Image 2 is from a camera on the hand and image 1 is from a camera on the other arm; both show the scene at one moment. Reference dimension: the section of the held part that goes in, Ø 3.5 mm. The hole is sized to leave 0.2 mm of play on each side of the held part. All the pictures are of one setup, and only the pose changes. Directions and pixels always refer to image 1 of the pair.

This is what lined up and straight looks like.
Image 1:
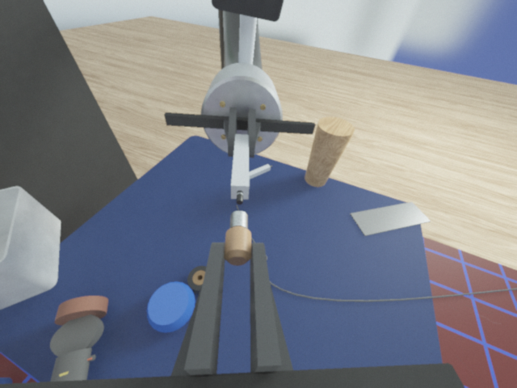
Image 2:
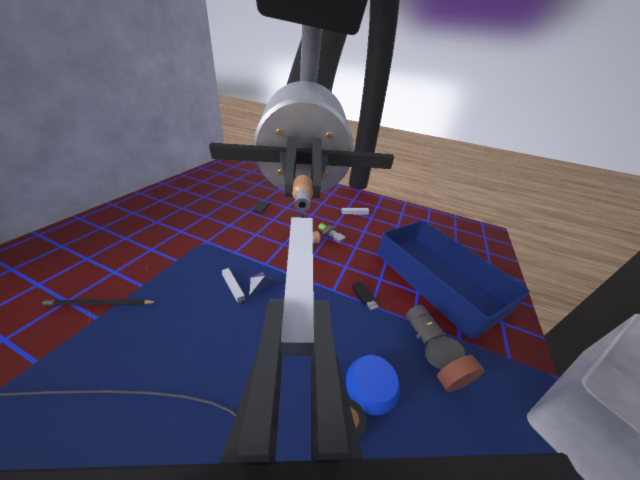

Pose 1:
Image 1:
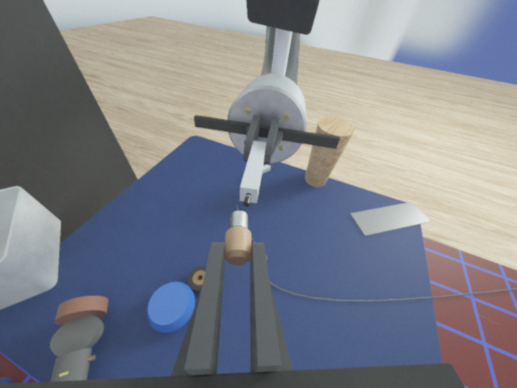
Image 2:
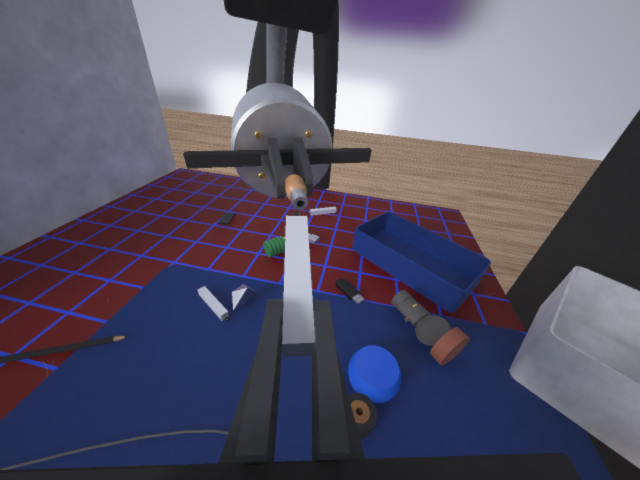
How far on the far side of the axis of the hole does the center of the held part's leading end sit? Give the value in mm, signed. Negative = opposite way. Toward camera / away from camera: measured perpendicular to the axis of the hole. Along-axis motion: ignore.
0
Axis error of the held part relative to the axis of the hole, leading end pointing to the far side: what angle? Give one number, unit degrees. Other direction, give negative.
-3.5
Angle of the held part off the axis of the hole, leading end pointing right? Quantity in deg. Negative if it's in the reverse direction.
-8.8

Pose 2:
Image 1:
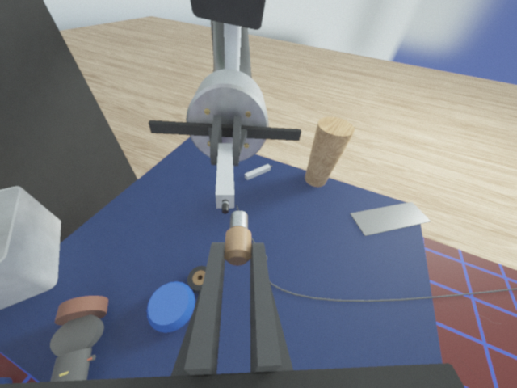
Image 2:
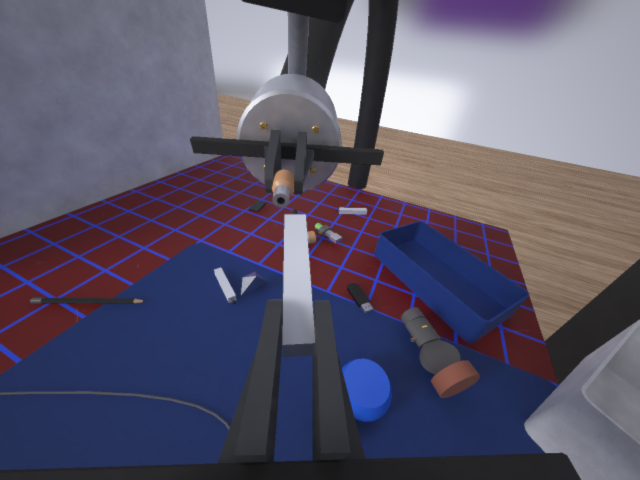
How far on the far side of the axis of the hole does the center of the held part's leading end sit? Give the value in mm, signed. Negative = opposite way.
3
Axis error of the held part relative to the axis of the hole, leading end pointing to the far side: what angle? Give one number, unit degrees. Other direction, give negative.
-2.9
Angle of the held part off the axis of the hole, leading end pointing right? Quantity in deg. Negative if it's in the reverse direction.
4.2

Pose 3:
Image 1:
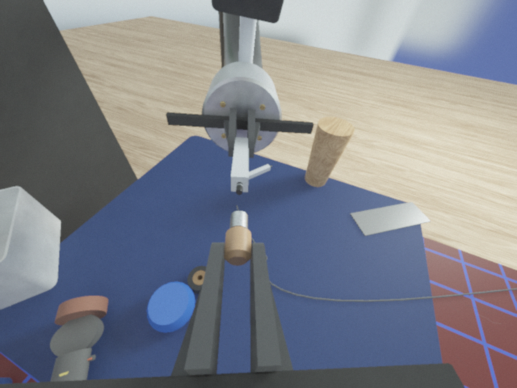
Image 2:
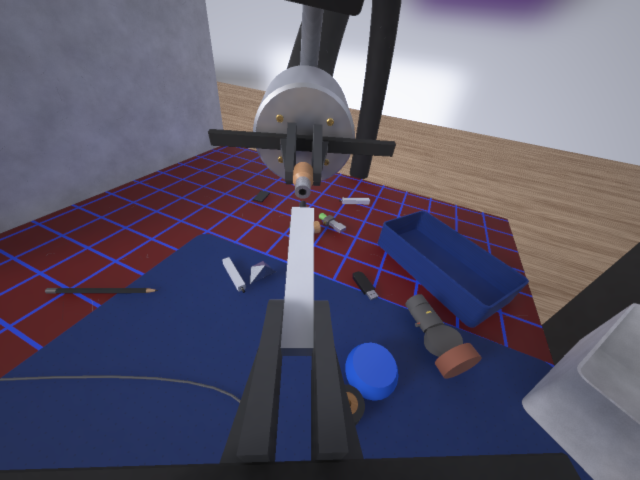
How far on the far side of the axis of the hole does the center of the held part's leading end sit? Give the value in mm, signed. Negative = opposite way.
-3
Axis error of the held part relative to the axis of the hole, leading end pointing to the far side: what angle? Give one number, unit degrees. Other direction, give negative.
-7.0
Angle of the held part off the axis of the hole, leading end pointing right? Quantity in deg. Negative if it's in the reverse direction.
-0.3

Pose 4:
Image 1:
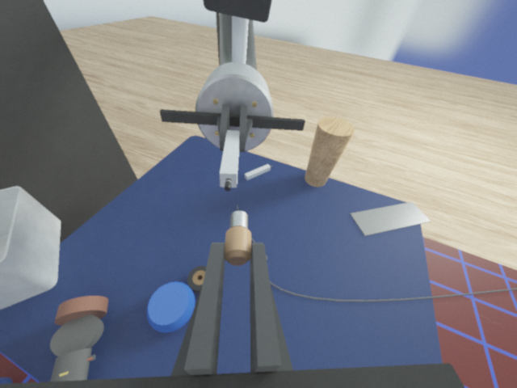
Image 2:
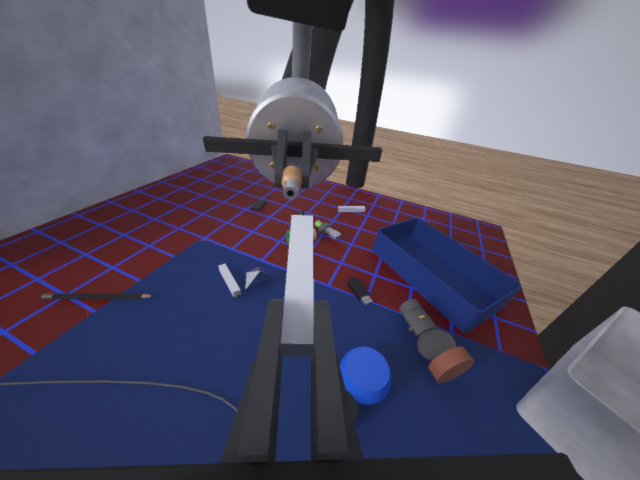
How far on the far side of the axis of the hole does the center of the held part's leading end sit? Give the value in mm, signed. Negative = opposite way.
-1
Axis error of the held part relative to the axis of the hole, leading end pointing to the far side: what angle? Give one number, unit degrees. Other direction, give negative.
-2.4
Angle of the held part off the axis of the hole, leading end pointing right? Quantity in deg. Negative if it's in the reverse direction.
-0.3

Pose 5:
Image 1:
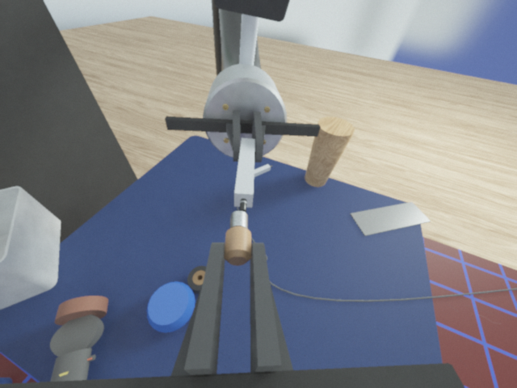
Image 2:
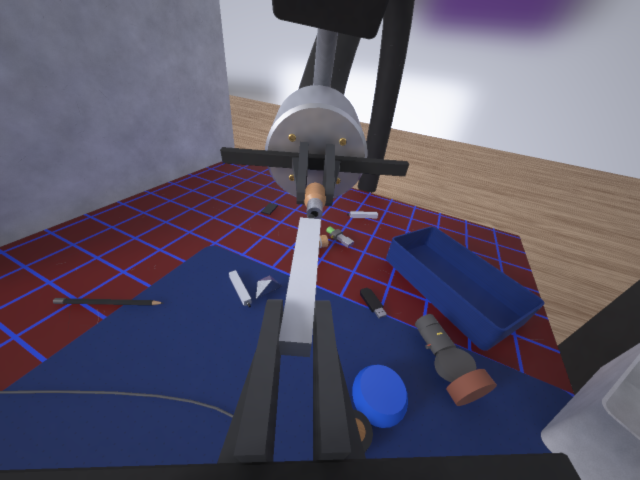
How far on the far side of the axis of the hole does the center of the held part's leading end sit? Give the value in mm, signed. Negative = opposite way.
0
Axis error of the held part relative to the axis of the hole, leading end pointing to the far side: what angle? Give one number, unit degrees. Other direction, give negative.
0.0
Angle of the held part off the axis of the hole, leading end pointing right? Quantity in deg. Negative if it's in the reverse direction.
-2.6
